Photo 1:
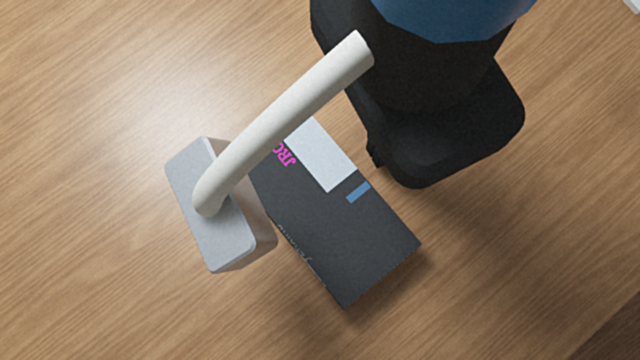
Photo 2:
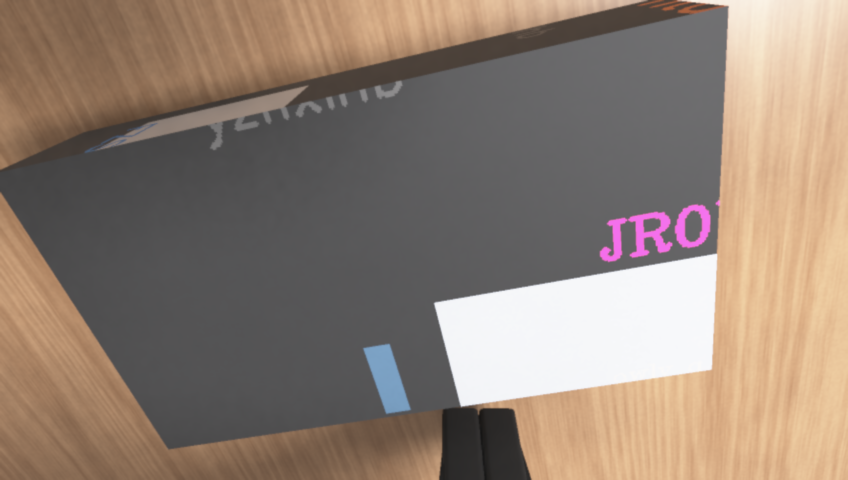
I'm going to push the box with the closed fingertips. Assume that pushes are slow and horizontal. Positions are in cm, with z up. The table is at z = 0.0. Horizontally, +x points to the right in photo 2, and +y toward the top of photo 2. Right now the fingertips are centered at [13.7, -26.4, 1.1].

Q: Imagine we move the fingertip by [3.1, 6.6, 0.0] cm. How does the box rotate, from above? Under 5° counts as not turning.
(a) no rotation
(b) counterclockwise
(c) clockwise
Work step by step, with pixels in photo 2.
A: The push goes from [476, 436] to [672, 172].
In photo 2, it goes mostly up.
The center of mass is at [387, 246].
The push's line passes right of the center of mass.
Pushing up, right of the center of mass, turns it counterclockwise.
Answer: b

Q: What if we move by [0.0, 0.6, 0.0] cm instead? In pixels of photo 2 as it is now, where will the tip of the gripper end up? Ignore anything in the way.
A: [478, 417]

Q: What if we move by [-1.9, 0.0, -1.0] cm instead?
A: [401, 402]
